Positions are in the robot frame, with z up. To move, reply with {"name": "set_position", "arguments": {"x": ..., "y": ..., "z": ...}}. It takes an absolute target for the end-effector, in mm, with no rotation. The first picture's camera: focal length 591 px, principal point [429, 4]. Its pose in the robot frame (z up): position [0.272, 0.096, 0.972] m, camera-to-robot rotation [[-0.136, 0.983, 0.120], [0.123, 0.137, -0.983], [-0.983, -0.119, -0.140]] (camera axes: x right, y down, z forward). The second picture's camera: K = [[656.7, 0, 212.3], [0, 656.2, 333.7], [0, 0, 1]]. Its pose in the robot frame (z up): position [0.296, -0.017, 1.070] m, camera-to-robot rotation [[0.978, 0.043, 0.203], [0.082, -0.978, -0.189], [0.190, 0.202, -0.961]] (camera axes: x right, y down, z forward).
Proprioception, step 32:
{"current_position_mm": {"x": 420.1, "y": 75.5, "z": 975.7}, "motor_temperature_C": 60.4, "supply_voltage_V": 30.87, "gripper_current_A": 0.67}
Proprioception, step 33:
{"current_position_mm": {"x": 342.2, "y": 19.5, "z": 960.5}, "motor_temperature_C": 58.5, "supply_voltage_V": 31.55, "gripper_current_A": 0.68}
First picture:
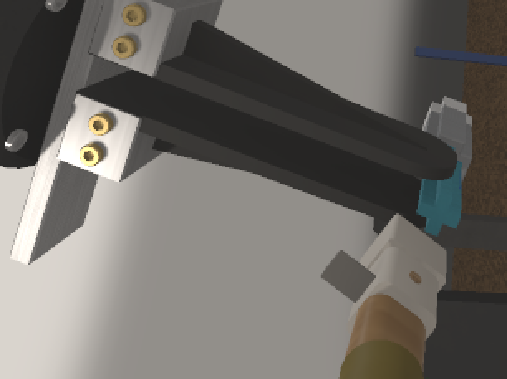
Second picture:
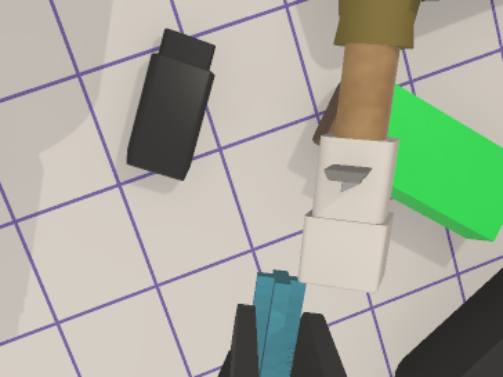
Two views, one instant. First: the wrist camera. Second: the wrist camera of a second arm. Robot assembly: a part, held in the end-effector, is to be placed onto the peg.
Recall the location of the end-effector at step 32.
{"x": 420.1, "y": 75.5, "z": 975.7}
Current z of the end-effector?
960.5
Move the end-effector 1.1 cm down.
{"name": "set_position", "arguments": {"x": 342.2, "y": 19.5, "z": 949.5}}
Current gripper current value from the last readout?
0.68 A
